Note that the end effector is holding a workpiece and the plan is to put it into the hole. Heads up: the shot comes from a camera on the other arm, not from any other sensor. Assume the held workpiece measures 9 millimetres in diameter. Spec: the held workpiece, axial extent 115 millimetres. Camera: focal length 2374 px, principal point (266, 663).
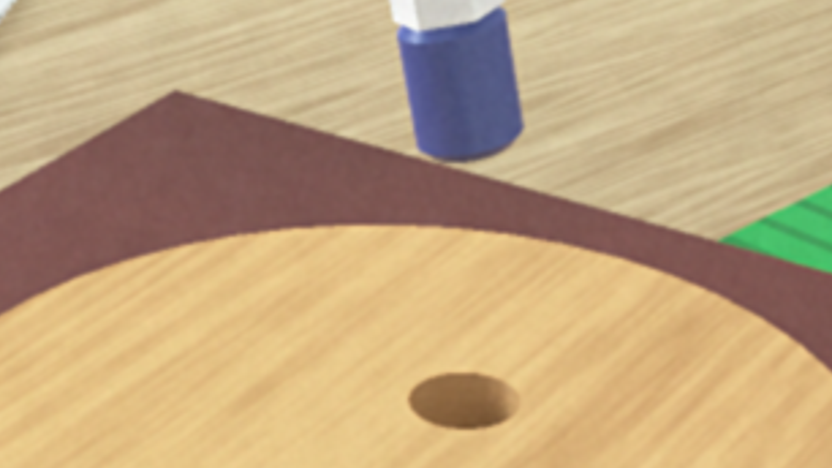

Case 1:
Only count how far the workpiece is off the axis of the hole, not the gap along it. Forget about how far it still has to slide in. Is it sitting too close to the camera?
No
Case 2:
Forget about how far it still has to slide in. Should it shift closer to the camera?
Yes
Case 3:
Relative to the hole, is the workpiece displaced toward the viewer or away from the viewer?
Away from the viewer
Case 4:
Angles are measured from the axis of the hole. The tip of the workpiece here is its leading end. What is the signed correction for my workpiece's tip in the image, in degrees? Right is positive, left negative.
-11.3°
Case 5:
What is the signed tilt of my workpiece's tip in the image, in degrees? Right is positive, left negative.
11.3°
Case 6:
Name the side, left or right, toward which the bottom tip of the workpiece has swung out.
right
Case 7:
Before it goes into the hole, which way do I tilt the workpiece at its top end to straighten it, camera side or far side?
Camera side
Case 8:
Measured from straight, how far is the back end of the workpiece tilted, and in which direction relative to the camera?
5.2°, away from the camera
